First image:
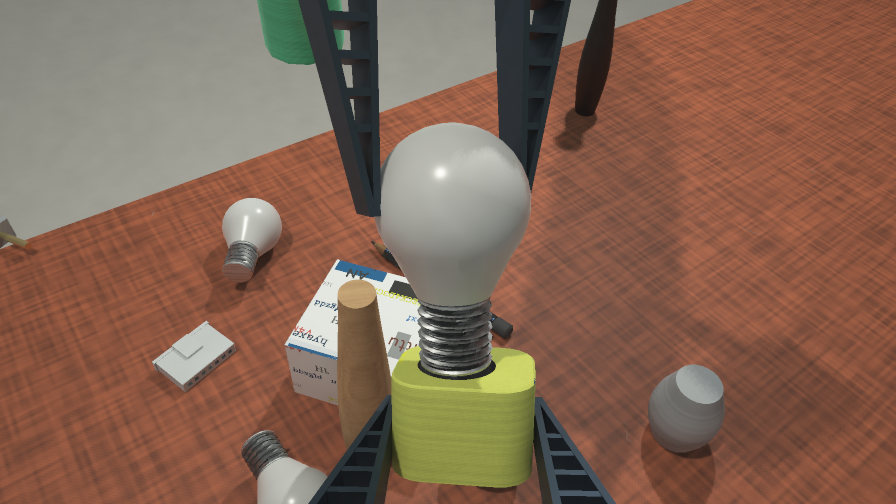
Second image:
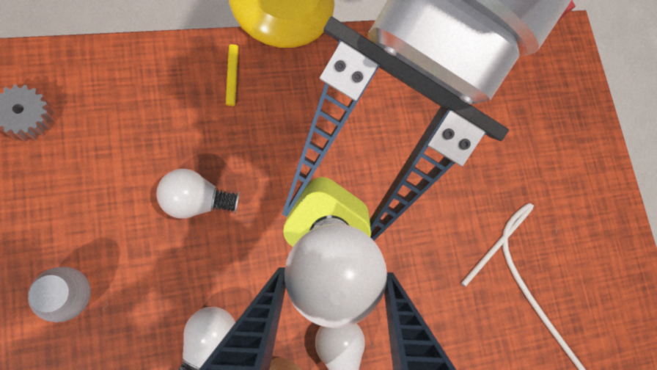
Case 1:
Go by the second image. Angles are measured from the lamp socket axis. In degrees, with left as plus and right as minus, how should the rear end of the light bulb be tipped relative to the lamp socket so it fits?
+4°
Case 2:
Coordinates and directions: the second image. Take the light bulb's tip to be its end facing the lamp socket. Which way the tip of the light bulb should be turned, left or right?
It should be turned to the right.
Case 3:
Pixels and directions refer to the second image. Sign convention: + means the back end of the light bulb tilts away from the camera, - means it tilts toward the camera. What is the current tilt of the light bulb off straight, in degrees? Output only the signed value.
-4
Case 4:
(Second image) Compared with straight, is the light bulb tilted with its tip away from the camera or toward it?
It's tilted with its tip away from the camera.
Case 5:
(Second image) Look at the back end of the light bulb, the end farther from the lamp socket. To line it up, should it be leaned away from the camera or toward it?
Away
